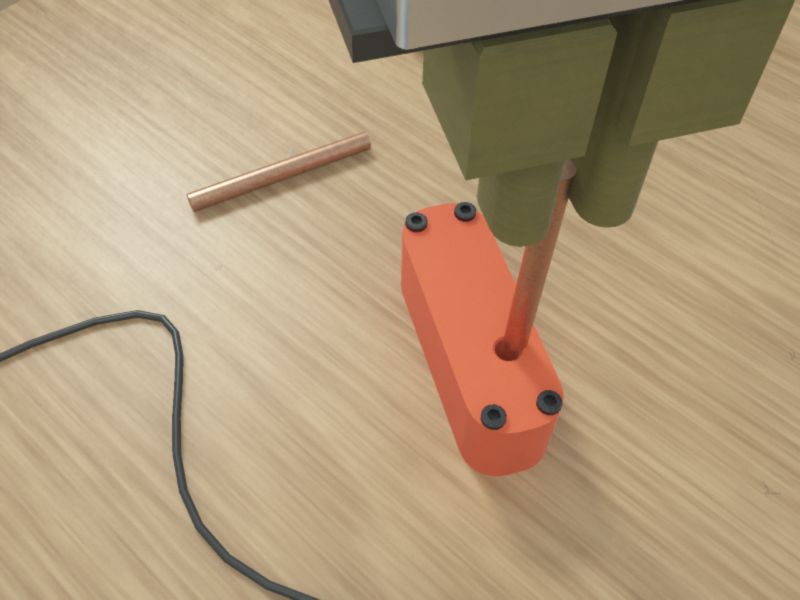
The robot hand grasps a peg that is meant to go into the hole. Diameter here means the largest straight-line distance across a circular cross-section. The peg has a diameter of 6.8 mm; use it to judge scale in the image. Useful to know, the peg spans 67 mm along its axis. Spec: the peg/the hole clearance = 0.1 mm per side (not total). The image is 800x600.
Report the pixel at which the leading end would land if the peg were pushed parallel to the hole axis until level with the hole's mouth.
(514, 343)
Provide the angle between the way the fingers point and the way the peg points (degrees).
1°
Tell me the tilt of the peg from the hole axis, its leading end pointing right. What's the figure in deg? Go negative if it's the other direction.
-1
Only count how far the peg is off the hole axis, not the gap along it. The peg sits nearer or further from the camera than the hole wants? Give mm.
Further, 2.2 mm.
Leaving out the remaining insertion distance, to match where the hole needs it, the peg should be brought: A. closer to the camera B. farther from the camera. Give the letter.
A
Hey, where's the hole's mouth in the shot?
(507, 348)
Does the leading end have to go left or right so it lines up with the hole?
Left
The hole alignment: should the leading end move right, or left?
Left
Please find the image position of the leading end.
(515, 340)
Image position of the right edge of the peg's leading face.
(527, 343)
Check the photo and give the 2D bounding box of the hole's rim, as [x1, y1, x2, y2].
[494, 338, 520, 359]
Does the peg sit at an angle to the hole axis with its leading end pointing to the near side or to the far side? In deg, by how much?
Near side, 1°
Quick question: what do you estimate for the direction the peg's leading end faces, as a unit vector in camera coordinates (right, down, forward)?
[-0.03, 0.58, 0.81]
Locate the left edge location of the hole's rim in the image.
(495, 346)
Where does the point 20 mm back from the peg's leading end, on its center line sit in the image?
(526, 298)
